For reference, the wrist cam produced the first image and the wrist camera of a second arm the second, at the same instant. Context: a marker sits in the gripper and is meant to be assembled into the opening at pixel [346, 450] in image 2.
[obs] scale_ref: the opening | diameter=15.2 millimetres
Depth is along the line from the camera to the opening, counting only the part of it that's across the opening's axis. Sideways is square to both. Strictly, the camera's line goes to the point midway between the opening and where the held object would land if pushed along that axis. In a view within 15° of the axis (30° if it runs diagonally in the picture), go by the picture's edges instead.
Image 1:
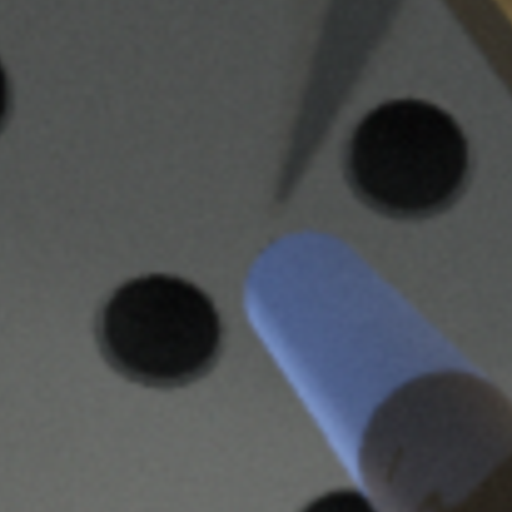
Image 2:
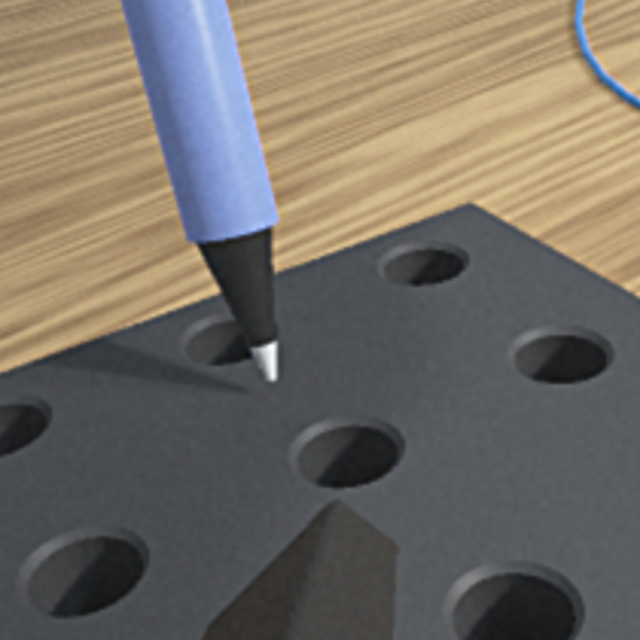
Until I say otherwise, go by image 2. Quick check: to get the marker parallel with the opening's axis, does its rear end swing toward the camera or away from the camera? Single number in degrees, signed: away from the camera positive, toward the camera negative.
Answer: -18

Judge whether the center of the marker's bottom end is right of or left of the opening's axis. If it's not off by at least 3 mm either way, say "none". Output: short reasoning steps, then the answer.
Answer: Leading end at (271,379), opening at (346,450)
Gap along the axis ≈ 3.0 mm
Pushed straight in, it lands at (274,395)
Its miss has a component of 61.4 px left
Scale that way ≈ 6.54 px/mm
Offset = 61.4 / 6.54 = 9.4 mm
Final answer: Left

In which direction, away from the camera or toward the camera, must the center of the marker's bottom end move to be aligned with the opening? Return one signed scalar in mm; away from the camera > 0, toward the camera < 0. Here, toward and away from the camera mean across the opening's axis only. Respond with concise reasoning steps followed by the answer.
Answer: Image 2: leading end at (271,379), opening at (346,450)
Image 1: leading end at (268,246), opening at (160,330)
Let g be the gap along the axis, d the offset away from image 2's camera, and s the offset to the right in image 2
s ≈ -9.4 mm
In image 2 it looks 12.8 mm out along the axis: 0.79 g + 0.61 d + 0.02 s = 12.8
In image 1 it looks -14.6 mm out along the axis: 0.44 g - 0.52 d + 0.73 s = -14.6
Solving: g = 3.0 mm, d = 17.4 mm
Final answer: -17.4

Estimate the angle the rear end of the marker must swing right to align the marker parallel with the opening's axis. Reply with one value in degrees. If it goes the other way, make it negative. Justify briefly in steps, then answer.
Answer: Leading end at (271,379)
50 mm back along its center line: (185,46)
If it were straight, that would be at (209,59)
The difference has a component of 26.0 px left
At about 7.51 px/mm, that's 26.0 / 7.51 = 3.5 mm
Its rear end leans asin(3.5 / 50) = 4° that way, so its leading end points right
Final answer: 4

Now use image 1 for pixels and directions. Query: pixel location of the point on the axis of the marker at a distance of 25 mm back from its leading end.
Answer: (309,294)

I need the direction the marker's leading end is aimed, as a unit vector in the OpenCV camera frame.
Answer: [-0.36, -0.23, 0.90]

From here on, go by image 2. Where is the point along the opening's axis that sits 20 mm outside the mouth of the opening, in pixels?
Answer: (329,335)

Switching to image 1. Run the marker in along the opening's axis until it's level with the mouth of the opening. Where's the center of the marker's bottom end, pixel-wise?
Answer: (270,237)
